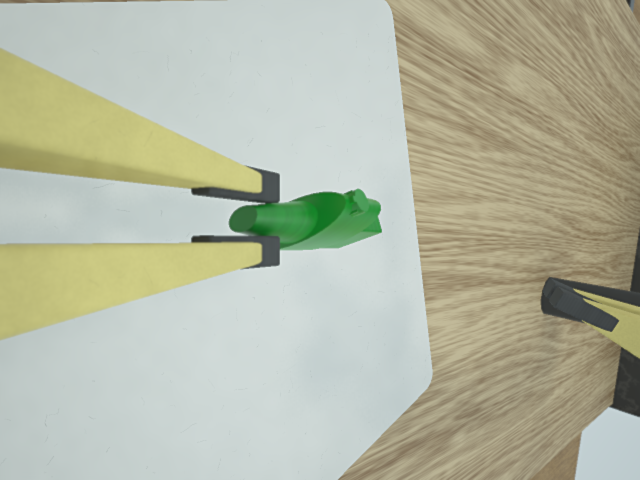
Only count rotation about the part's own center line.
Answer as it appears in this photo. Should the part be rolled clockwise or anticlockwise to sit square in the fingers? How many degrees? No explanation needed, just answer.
18° clockwise
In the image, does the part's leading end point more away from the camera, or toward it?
Away
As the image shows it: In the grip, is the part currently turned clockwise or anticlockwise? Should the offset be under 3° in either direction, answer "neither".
Anticlockwise
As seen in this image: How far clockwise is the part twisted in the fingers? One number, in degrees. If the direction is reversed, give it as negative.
-18
